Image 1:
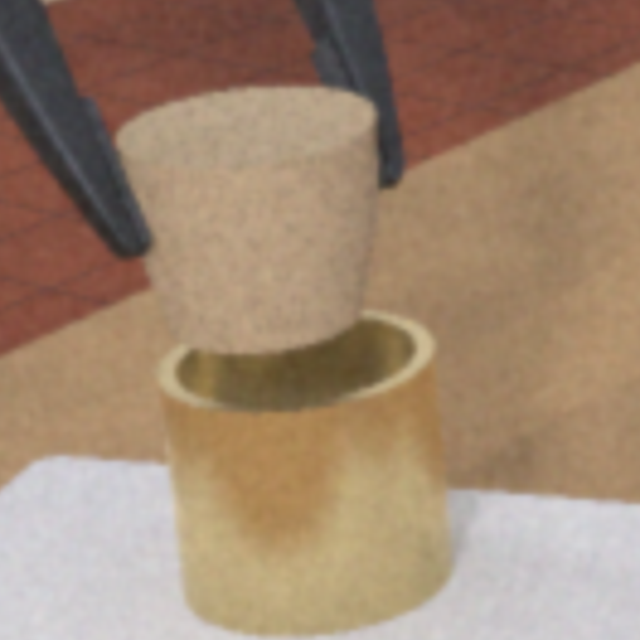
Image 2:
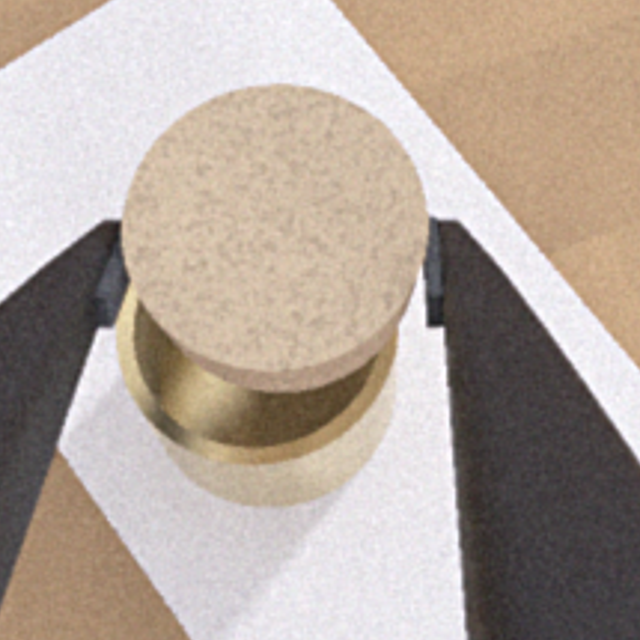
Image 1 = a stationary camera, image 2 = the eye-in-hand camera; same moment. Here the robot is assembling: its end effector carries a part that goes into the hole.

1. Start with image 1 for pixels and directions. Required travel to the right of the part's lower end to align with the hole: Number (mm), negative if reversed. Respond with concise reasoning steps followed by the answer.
Bottom at (266, 317), hole at (295, 358)
Gap along the axis ≈ 7.8 mm
Pushed straight in, it lands at (272, 371)
Its miss has a component of 24.5 px to the left
Scale that way ≈ 7.35 px/mm
Offset = 24.5 / 7.35 = 3.3 mm
Final answer: +3.3
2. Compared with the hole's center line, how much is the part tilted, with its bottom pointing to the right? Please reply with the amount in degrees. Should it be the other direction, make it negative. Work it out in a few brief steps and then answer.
Bottom at (266, 317)
20 mm back along its center line: (251, 177)
If it were straight, that would be at (251, 177)
The difference has a component of 0.0 px to the left
At about 7.48 px/mm, that's 0.0 / 7.48 = 0.0 mm
Its tail end leans asin(0.0 / 20) = 0° that way
Final answer: 0
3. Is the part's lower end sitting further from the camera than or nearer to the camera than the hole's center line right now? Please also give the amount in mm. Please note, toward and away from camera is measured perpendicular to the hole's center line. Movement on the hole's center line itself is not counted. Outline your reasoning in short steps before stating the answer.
Image 1: bottom at (266, 317), hole at (295, 358)
Image 2: bottom at (289, 293), hole at (258, 325)
Let g be the gap along the axis, d the offset away from image 1's camera, and s the offset to the right in image 1
s ≈ -3.3 mm
In image 1 it looks 6.0 mm out along the axis: 0.93 g + 0.36 d = 6.0
In image 2 it looks 2.9 mm out along the axis: 0.29 g - 0.72 d + 0.63 s = 2.9
Solving: g = 7.9 mm, d = -3.7 mm
Final answer: 3.7 mm nearer
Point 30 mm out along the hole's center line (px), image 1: (273, 150)
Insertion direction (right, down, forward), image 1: [0.09, 0.97, 0.22]
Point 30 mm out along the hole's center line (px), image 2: (238, 252)
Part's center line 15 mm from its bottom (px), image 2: (282, 256)
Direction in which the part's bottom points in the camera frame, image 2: [-0.05, 0.37, 0.93]
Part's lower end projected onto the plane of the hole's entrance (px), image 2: (292, 311)
